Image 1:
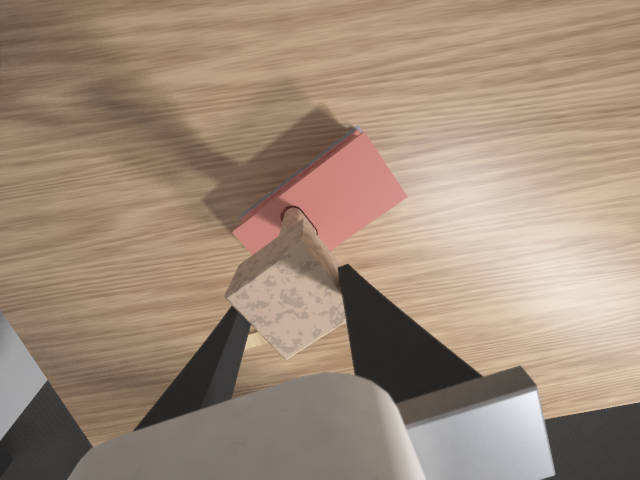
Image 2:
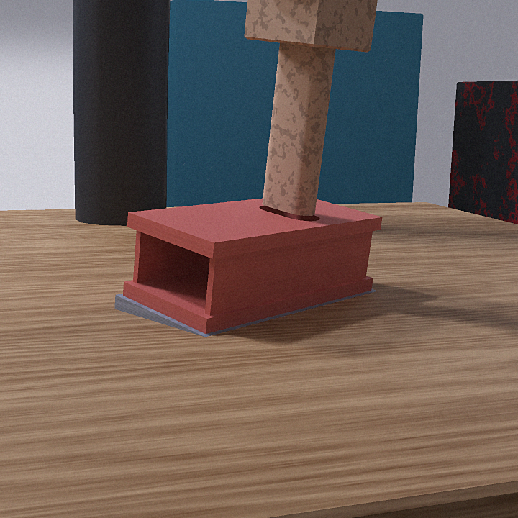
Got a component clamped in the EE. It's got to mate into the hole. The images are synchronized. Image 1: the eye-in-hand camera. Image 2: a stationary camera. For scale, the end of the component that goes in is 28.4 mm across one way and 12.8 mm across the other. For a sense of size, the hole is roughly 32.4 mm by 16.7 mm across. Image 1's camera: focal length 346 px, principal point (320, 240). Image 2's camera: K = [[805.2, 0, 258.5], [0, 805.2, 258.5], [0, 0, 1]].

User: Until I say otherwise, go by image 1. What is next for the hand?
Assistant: It's lined up and straight, so slide it straight in.
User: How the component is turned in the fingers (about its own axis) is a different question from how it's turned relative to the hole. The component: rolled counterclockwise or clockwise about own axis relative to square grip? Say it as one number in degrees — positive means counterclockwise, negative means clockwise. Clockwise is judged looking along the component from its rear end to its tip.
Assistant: 16
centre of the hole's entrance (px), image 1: (299, 225)
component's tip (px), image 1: (300, 225)
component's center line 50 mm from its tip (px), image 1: (298, 252)
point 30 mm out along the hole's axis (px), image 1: (297, 240)
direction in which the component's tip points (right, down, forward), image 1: [-0.02, -0.35, 0.94]
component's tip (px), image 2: (288, 208)
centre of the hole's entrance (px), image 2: (289, 212)
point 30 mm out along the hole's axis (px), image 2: (296, 149)
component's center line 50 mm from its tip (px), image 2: (300, 100)
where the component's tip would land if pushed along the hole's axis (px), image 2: (287, 213)
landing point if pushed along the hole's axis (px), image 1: (300, 224)
